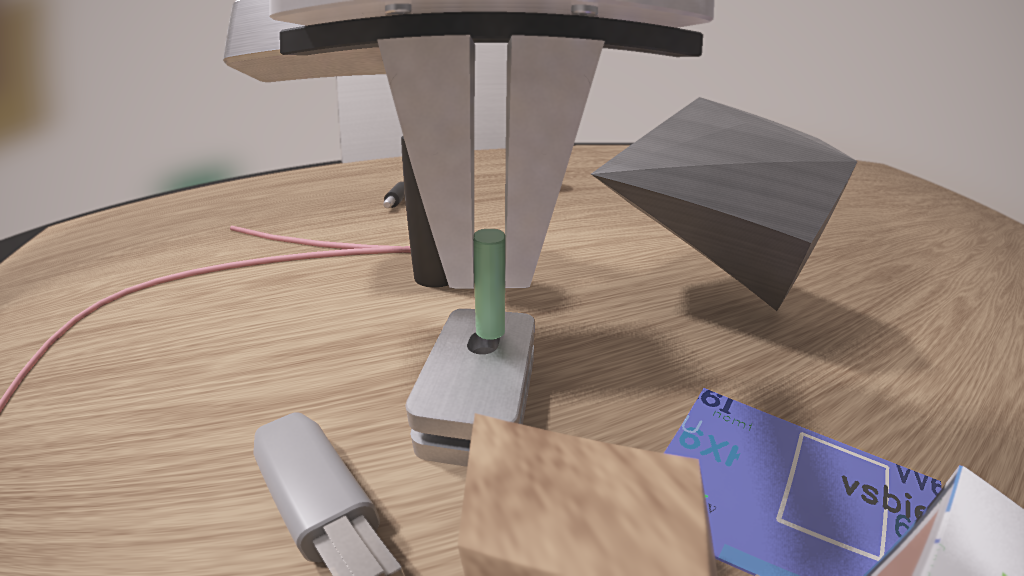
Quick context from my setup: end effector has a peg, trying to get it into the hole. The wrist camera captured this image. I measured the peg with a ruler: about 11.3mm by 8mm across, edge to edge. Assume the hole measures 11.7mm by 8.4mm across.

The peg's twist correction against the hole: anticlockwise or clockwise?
The twist correction is clockwise.
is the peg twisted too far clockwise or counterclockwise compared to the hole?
counterclockwise
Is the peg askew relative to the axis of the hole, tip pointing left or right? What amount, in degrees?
0.2° right
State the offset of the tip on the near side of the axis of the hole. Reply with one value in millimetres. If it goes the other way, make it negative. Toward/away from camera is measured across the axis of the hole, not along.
-3.9
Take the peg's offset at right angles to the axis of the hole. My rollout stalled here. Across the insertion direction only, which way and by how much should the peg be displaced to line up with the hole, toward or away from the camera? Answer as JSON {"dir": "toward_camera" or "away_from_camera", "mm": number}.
{"dir": "toward_camera", "mm": 3.9}
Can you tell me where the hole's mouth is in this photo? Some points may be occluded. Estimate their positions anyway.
[483, 342]
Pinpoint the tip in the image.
[490, 329]
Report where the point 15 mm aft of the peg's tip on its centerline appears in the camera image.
[489, 280]
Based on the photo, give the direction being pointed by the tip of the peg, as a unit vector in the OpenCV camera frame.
[-0.02, 0.88, 0.47]
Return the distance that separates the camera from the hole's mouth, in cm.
12.2 cm
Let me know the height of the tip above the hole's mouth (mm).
1.7
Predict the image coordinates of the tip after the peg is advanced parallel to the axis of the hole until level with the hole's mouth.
[490, 334]
